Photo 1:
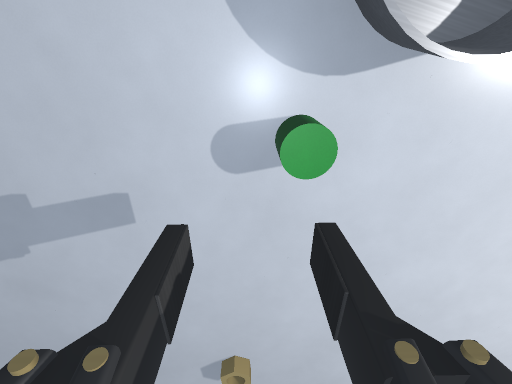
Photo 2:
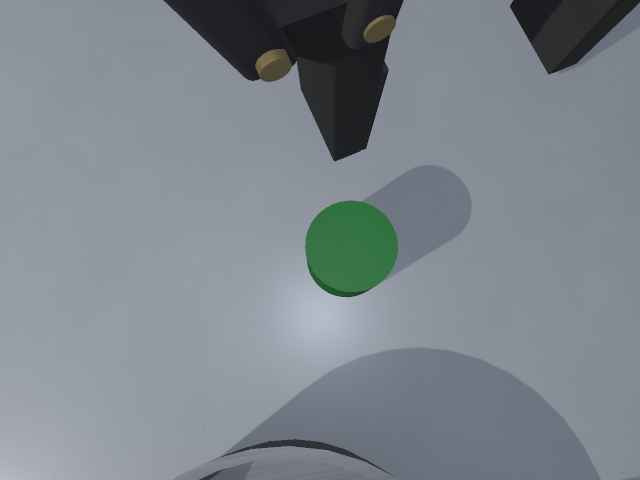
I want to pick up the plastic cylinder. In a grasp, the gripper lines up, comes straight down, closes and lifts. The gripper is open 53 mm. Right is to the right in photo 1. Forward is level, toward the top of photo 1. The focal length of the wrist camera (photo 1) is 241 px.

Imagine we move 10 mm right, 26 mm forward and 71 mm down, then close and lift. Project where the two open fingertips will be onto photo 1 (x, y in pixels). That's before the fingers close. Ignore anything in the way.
(224, 142) and (305, 142)

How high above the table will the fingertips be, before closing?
8 mm

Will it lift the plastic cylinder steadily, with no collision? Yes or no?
No

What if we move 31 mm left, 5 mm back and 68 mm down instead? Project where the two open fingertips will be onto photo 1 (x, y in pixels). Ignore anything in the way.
(168, 188) and (244, 188)
